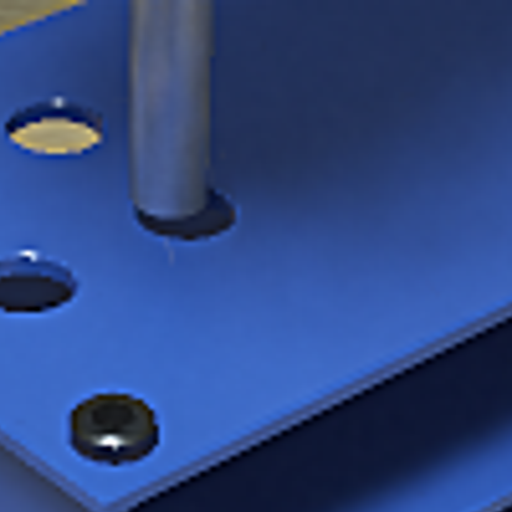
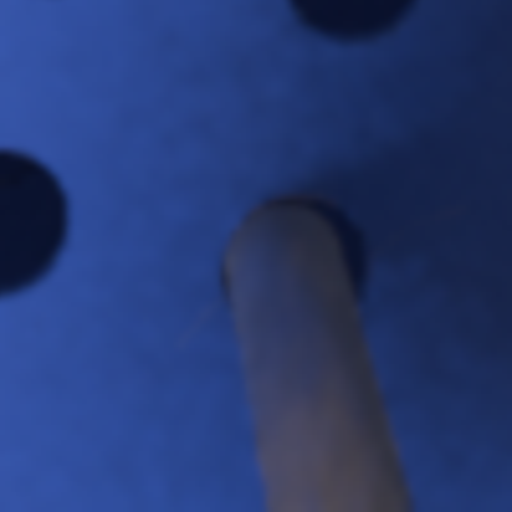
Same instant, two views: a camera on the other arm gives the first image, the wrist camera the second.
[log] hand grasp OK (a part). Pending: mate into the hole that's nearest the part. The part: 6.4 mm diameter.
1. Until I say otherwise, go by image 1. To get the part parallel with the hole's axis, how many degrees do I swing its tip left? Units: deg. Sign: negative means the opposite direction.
-0.7

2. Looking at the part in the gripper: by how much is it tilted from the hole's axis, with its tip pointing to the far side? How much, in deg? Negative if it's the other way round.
1.6

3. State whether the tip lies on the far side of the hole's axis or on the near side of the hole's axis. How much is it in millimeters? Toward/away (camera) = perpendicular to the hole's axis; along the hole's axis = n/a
0 mm

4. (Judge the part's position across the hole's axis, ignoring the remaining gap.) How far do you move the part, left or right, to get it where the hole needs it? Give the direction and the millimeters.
1 mm right

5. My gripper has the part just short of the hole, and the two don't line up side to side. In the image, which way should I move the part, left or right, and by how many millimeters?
Right, 1 mm

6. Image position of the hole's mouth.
(185, 211)

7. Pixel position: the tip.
(169, 196)

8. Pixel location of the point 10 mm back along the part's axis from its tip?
(170, 82)

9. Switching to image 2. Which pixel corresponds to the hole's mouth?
(297, 271)

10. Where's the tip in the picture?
(283, 261)

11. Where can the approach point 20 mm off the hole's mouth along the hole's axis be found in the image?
(340, 415)

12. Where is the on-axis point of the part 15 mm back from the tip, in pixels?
(309, 374)

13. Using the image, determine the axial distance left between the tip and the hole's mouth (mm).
1

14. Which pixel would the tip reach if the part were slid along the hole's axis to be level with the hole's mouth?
(280, 253)

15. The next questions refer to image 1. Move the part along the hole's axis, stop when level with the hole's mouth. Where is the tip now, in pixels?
(169, 211)
